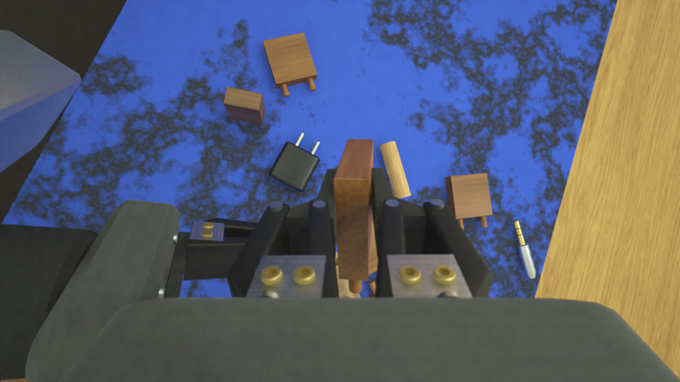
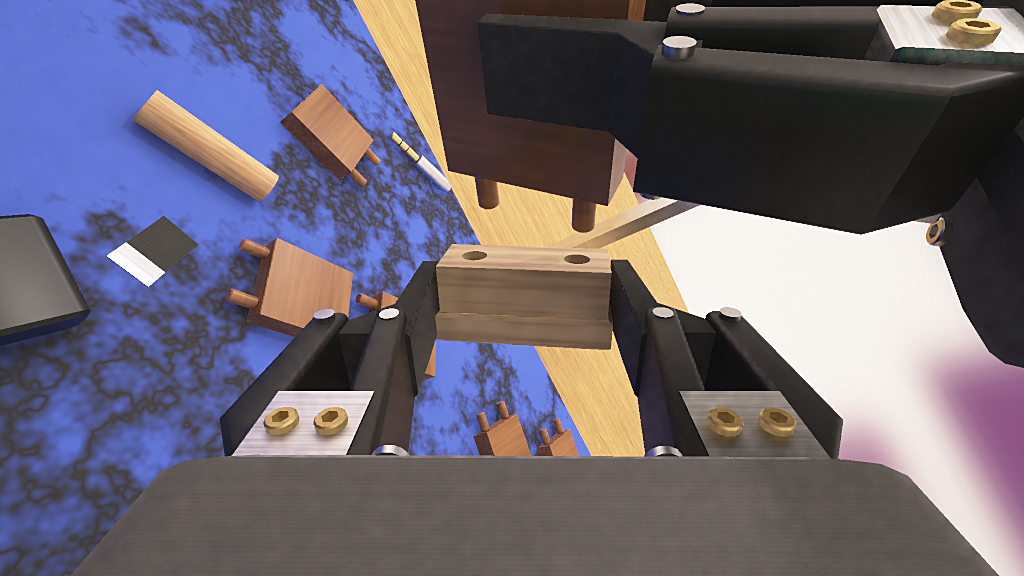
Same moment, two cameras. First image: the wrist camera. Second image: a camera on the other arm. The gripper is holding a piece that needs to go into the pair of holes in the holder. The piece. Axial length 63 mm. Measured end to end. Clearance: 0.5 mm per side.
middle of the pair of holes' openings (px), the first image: (339, 279)
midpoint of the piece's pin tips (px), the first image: (358, 268)
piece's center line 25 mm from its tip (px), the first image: (357, 228)
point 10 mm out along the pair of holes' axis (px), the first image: (345, 265)
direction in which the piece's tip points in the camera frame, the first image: [0.04, 0.88, 0.47]
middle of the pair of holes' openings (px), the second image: (525, 257)
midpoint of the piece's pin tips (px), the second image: (534, 215)
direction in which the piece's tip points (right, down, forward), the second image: [0.07, 0.68, 0.73]
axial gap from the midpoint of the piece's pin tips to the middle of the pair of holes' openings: 10.8 mm
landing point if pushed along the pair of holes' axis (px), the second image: (534, 250)
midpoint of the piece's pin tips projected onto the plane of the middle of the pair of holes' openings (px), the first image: (351, 283)

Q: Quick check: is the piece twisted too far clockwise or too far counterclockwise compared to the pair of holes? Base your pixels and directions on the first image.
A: clockwise

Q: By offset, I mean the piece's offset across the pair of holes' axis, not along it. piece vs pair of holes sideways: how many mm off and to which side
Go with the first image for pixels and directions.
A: 6.5 mm, right

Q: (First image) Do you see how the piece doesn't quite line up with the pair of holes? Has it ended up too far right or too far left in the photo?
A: It's ended up too far right.

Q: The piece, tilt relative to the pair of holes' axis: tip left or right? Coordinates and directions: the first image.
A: right

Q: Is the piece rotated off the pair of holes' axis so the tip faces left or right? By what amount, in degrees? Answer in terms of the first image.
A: 19° right

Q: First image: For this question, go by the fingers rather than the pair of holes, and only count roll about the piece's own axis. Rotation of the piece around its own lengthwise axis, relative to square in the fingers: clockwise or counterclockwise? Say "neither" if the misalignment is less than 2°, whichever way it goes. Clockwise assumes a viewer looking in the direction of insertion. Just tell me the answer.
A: clockwise

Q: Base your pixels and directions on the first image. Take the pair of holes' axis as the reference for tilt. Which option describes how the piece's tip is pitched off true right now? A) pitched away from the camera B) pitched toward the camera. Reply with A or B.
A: A

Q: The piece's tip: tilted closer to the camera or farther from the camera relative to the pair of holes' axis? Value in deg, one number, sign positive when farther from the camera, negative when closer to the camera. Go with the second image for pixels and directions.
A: +22

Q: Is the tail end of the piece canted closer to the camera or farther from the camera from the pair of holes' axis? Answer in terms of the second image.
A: closer
